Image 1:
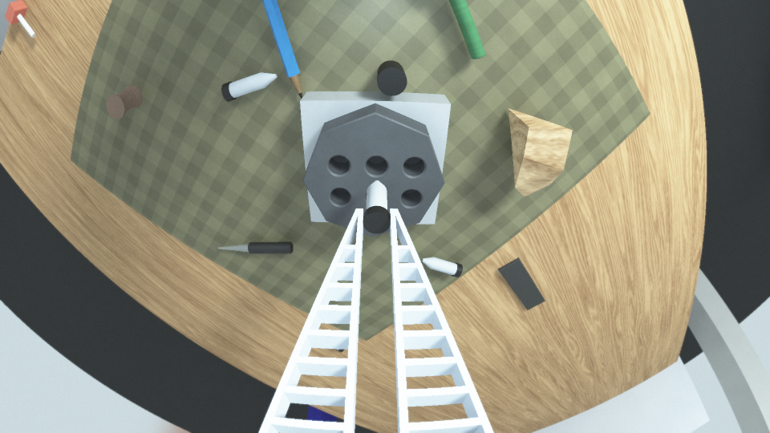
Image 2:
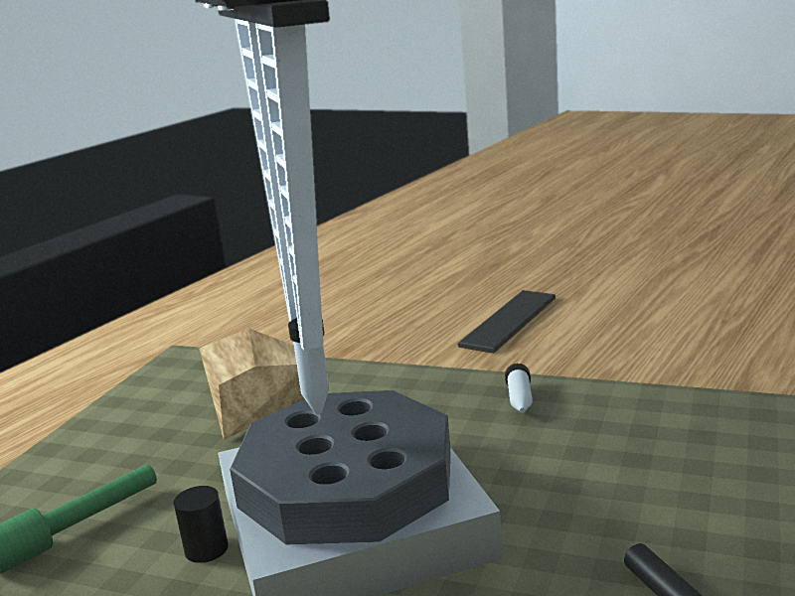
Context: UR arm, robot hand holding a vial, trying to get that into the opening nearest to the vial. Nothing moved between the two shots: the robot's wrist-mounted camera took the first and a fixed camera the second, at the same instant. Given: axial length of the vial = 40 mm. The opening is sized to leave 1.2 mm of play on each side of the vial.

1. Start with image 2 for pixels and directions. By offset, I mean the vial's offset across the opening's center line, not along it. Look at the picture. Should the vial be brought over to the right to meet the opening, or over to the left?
left

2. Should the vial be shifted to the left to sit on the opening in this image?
Yes

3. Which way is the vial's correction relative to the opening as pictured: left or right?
Left
